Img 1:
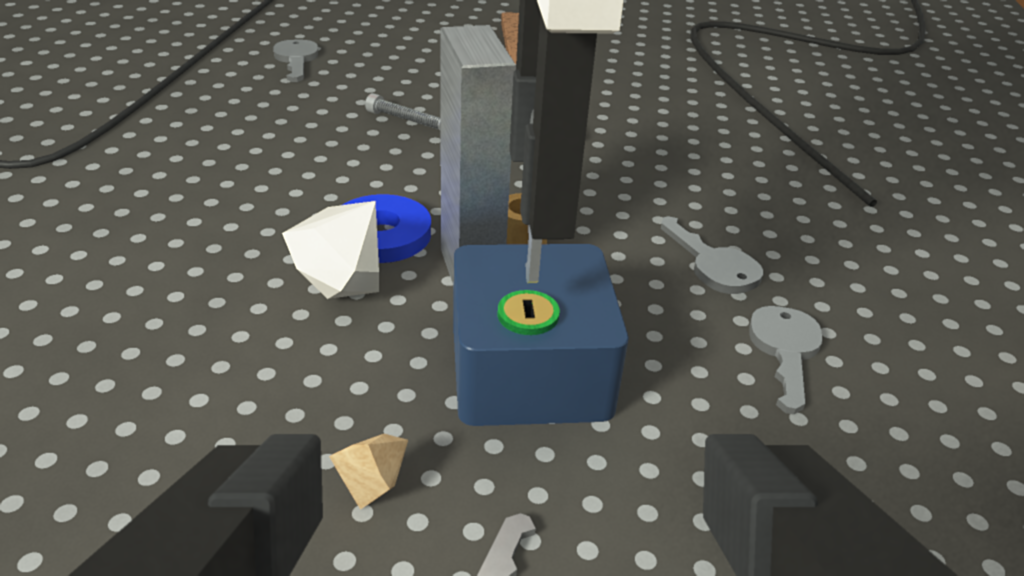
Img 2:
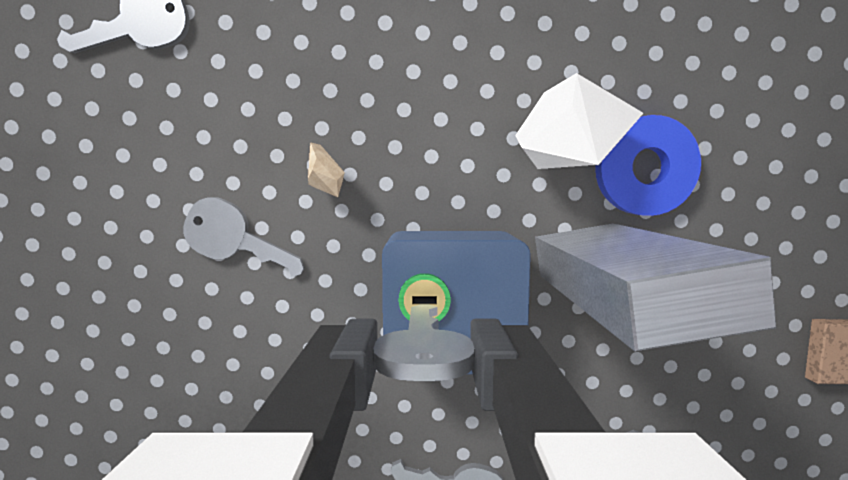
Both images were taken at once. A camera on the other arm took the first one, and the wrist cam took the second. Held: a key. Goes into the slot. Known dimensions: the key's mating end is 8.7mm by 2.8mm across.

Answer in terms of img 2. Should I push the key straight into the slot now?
Yes. It's lined up and straight, so guide it straight in.
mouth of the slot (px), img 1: (528, 308)
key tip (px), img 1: (531, 280)
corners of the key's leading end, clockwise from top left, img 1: (526, 277), (535, 277), (536, 283), (526, 283)
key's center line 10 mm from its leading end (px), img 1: (533, 252)
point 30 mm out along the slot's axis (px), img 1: (535, 224)
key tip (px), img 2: (424, 308)
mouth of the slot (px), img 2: (424, 300)
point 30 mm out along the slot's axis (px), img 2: (424, 326)
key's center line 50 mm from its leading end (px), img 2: (423, 369)
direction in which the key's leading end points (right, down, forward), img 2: [0.01, -0.12, 0.99]
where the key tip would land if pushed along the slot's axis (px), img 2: (424, 300)
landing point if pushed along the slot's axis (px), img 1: (528, 308)
